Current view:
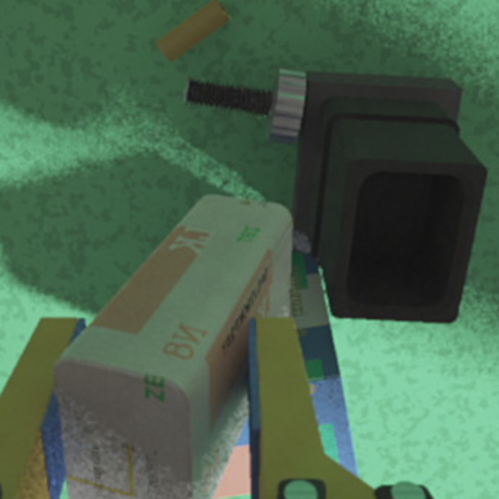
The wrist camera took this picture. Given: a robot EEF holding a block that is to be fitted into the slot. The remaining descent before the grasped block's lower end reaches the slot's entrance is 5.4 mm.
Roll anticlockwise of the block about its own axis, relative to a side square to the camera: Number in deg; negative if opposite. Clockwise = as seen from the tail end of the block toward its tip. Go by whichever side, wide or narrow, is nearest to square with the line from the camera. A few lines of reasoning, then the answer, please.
Across its tip, its midline runs from [201, 256] to [289, 271]
Square to the camera, that would run from [205, 238] to [283, 288]
So it's rolled about 27° anticlockwise
=> 27
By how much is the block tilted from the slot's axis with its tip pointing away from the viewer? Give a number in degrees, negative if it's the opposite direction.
5
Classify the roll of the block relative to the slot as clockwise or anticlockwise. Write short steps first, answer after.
Across its tip, its midline runs from [201, 256] to [289, 271]
Matched to the slot, that would run from [201, 254] to [289, 273]
So it's rolled about 3° anticlockwise
=> Anticlockwise
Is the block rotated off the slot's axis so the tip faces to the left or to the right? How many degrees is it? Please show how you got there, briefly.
Tip at [244, 263]
50 mm back along its center line: [166, 388]
If it were straight, that would be at [245, 398]
The difference has a component of 76.0 px to the left
At about 5.08 px/mm, that's 76.0 / 5.08 = 15.0 mm
Its tail end leans asin(15.0 / 50) = 17° that way, so its tip points to the right
=> Right, 17°
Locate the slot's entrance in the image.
[405, 245]
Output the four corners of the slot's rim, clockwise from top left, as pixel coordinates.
[362, 173], [471, 178], [445, 312], [344, 307]
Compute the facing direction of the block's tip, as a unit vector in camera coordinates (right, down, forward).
[0.32, -0.34, 0.88]
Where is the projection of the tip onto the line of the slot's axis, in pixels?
[410, 256]
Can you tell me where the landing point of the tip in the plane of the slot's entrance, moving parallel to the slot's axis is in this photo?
[244, 253]
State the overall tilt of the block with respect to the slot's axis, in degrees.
18°
